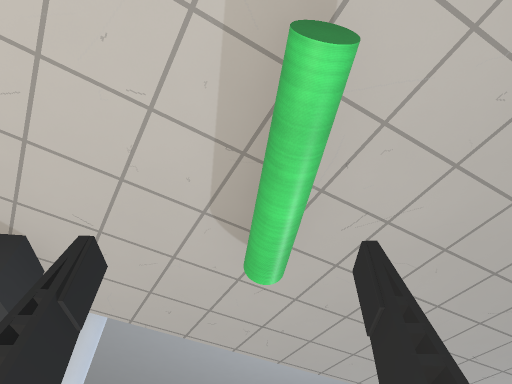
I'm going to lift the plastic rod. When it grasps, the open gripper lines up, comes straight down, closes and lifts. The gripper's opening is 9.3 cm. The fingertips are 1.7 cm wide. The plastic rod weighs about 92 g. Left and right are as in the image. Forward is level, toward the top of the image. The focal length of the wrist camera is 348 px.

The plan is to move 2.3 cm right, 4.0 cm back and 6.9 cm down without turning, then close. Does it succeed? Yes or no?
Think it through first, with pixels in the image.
Open fingertips: [202, 203] and [360, 206]
Their height above the table: 1.3 cm
Way in: clear.
The fingers overlap it by 1.6 cm from their tips.
Width at the pads: 3.0 cm
Once gripped, the pads press on it about 5° from head-on.
Weight: about 92 g
Center of mass: [286, 181], 2.0 cm horizontally from the middle of where it's gripped
The pads can hold that.
Answer: Yes

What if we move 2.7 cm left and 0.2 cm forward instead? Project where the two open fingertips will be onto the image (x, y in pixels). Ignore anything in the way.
[25, 246] and [281, 250]

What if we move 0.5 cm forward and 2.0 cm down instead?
[115, 203] and [348, 207]

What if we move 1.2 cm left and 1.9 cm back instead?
[85, 281] and [316, 285]
